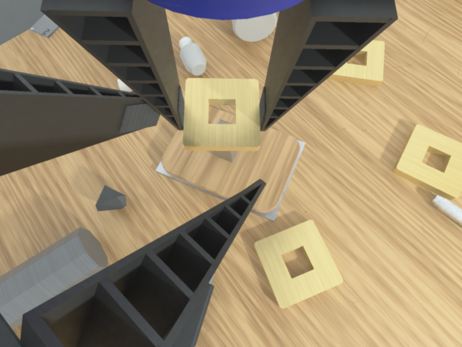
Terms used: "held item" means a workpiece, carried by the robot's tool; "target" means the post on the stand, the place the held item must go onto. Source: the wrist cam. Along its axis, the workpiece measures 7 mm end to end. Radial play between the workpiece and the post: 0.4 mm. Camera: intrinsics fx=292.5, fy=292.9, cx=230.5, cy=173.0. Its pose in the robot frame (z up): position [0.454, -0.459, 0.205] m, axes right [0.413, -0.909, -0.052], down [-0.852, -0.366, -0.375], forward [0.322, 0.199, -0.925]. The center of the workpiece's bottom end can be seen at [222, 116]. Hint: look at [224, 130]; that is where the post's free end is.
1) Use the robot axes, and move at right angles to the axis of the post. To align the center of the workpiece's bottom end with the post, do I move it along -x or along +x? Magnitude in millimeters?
0.1 mm -x

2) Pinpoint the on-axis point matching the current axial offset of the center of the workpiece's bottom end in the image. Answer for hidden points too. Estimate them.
[222, 117]

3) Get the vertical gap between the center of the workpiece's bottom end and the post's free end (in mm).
15.3

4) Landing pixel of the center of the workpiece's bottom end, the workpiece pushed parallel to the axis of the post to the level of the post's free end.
[223, 130]

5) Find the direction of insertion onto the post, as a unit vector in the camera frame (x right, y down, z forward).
[0.05, 0.38, 0.93]

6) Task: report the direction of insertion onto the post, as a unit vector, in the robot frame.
[0.00, 0.00, -1.00]

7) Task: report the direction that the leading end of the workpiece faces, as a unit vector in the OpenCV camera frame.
[-0.03, 0.27, 0.96]

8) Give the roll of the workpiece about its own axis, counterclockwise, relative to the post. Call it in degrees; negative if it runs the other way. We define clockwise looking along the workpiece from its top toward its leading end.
24.6

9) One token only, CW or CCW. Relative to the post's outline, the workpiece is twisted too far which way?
CCW

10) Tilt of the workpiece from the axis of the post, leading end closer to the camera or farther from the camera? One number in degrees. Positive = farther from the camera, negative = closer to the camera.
6.7

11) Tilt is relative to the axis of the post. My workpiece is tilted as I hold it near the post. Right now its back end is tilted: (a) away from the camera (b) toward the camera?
b

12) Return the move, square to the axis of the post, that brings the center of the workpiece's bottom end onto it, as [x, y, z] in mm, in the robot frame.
[-0.1, -0.2, 0.0]

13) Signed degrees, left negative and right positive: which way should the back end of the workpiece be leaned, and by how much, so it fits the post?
-3.9°

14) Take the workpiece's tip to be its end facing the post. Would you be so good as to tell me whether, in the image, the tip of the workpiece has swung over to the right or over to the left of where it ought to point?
It has swung 3.9° over to the left.

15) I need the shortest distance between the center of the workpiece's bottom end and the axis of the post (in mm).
0.3
